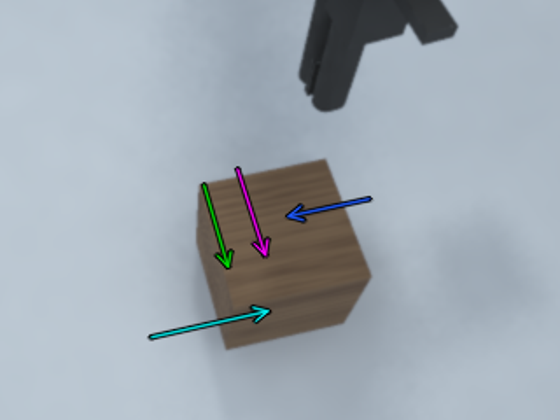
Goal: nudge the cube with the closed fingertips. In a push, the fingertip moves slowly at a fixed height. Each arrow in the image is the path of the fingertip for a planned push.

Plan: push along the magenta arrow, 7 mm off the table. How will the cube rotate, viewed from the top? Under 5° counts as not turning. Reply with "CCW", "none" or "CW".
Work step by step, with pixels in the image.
The push goes from (237, 168) to (265, 254).
In the image, it goes mostly down.
The center of mass is at (274, 257). Projected to the push's height, it's at (269, 275).
The push's line passes through the center of mass.
Pushing down, through the center of mass, slides it with almost no turn.
Answer: none
